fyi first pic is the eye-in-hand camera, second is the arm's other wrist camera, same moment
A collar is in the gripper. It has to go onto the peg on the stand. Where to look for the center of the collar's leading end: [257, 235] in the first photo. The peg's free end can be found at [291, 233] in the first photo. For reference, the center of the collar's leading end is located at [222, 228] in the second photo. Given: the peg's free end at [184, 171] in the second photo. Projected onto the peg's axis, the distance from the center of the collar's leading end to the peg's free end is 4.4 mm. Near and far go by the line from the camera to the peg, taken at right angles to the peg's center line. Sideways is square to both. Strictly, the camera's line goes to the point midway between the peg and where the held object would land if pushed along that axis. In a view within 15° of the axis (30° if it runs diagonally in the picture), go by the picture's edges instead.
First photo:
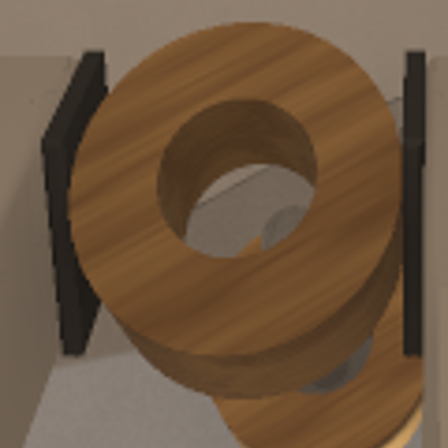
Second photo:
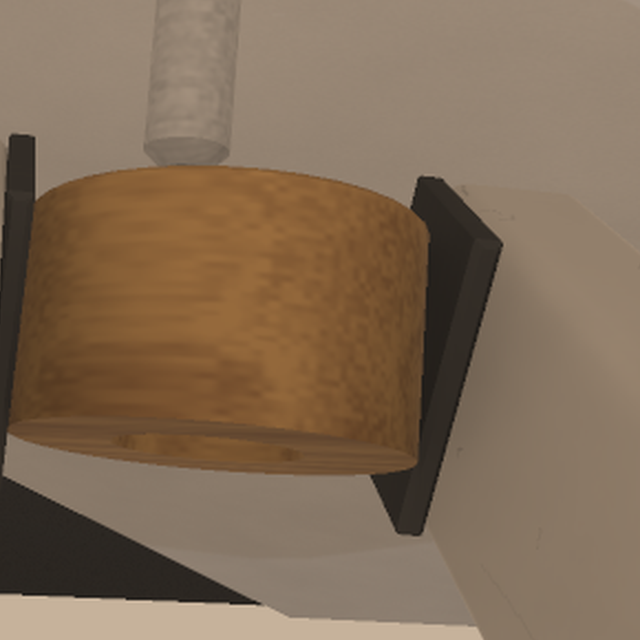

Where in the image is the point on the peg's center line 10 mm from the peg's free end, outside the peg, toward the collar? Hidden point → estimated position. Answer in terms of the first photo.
[282, 198]
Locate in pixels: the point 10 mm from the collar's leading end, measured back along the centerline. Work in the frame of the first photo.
[245, 198]
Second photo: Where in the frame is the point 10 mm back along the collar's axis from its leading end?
[212, 366]
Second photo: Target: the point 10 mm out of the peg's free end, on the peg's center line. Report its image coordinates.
[174, 305]
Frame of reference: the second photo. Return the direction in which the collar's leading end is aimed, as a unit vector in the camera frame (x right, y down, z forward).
[0.10, -0.98, 0.16]
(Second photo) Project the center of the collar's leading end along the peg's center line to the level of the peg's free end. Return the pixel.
[227, 168]
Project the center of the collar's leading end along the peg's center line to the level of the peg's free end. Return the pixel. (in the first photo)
[262, 250]
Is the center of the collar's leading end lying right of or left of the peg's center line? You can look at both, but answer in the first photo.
Left
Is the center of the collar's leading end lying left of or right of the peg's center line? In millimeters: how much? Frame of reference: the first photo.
3 mm left
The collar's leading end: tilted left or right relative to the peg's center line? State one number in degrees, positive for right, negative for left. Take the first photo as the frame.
0
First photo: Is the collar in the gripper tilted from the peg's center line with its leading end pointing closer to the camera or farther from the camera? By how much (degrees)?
0°
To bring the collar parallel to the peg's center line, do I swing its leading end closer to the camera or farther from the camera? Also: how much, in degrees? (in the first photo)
0°
